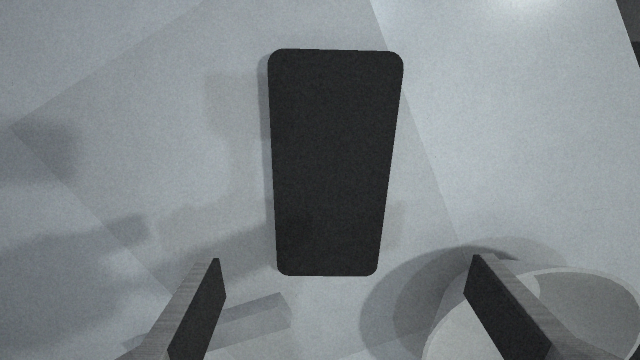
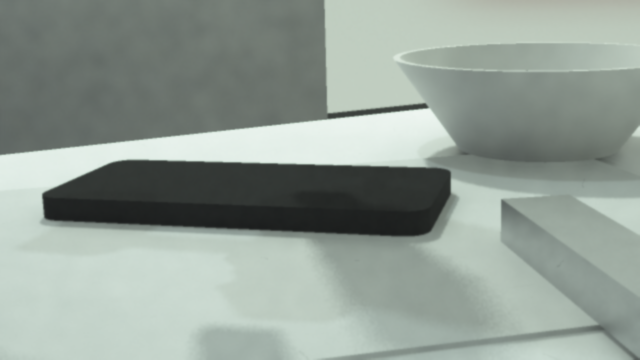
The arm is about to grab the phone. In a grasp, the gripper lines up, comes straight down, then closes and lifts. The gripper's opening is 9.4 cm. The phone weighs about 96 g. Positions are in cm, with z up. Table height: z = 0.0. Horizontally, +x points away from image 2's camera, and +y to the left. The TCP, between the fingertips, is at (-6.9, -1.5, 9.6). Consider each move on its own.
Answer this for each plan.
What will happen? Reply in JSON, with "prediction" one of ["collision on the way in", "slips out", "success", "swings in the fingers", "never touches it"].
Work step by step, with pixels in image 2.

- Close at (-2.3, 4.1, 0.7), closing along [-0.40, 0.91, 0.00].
Open fingertips: (37, 180) and (234, 158)
Their height above the table: 0.7 cm
Way in: clear.
The fingers overlap it by 0.3 cm from their tips.
They meet a corner or a slope.
That's too steep for friction to hold.
Answer: {"prediction": "slips out"}

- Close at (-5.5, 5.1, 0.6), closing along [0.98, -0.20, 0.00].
Open fingertips: (55, 212) and (145, 163)
Their height above the table: 0.6 cm
Way in: clear.
The fingers overlap it by 0.3 cm from their tips.
Width at the pads: 7.7 cm
Once gripped, the pads press on it head-on.
Weight: about 96 g
Center of mass: (251, 193), 6.7 cm horizontally from the middle of where it's gripped
The pads can hold that.
Answer: {"prediction": "success"}

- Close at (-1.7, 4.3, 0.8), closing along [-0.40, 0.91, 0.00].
Open fingertips: (35, 175) and (231, 154)
Their height above the table: 0.8 cm
Way in: clear.
The fingers overlap it by 0.2 cm from their tips.
They meet a corner or a slope.
That's too steep for friction to hold.
Answer: {"prediction": "slips out"}

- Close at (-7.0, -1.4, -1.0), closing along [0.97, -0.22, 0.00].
Open fingertips: (215, 259) and (280, 200)
Their height above the table: -1.0 cm
Way in: a finger hits the table at (261, 179).
Answer: {"prediction": "collision on the way in"}

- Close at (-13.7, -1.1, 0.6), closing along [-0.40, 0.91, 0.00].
Open fingertips: (94, 252) and (346, 217)
Their height above the table: 0.6 cm
Way in: a finger hits the phone at (340, 202).
Answer: {"prediction": "collision on the way in"}

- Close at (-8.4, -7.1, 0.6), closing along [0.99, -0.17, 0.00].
Open fingertips: (373, 225) and (397, 170)
Their height above the table: 0.6 cm
Way in: clear.
The fingers overlap it by 0.4 cm from their tips.
Width at the pads: 7.8 cm
Once gripped, the pads press on it about 5° from head-on.
Weight: about 96 g
Center of mass: (251, 193), 5.8 cm horizontally from the middle of where it's gripped
The pads can hold that.
Answer: {"prediction": "success"}
